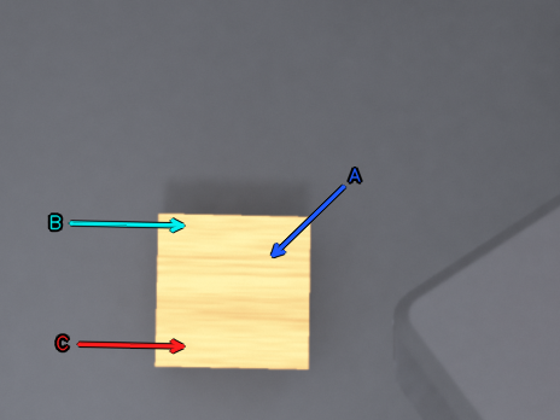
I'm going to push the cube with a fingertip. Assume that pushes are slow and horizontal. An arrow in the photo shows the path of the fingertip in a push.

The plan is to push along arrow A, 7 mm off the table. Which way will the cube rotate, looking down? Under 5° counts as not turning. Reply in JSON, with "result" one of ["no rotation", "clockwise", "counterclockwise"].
{"result": "no rotation"}
